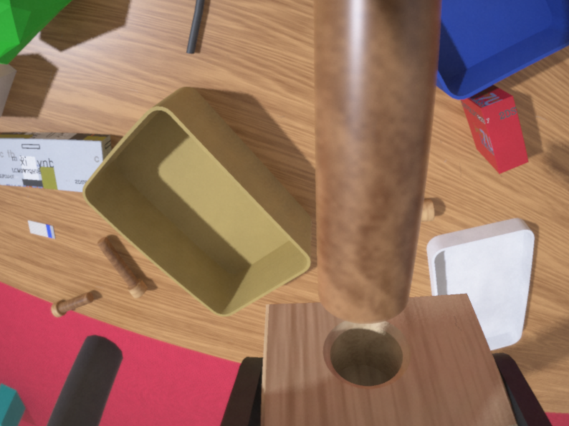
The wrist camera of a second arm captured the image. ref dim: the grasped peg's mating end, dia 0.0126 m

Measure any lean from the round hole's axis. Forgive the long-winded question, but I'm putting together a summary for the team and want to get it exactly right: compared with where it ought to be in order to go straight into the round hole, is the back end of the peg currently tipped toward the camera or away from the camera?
Away

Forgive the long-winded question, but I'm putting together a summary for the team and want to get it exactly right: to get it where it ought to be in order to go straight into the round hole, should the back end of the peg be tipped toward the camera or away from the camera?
Toward

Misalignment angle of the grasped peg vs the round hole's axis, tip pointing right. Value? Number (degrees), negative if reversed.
1.5

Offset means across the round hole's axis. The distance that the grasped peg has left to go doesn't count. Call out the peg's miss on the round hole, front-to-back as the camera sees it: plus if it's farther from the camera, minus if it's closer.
-3 mm

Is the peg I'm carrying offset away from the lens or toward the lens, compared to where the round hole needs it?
It's offset toward the lens.
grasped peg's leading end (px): (363, 297)
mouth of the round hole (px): (367, 350)
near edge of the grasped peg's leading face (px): (359, 323)
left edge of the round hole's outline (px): (330, 346)
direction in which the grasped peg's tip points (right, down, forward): [0.00, 0.83, 0.56]
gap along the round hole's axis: 17 mm
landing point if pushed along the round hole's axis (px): (356, 362)
